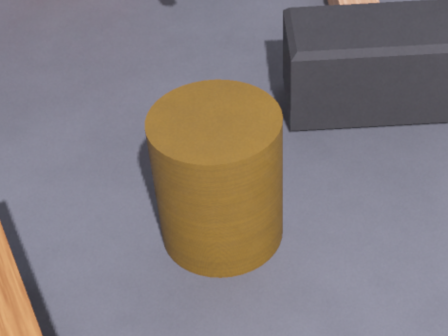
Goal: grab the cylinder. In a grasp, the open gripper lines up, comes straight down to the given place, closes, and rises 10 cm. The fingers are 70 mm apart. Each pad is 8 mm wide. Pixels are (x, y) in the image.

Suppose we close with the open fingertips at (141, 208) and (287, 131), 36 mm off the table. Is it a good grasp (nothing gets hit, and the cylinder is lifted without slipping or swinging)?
Yes
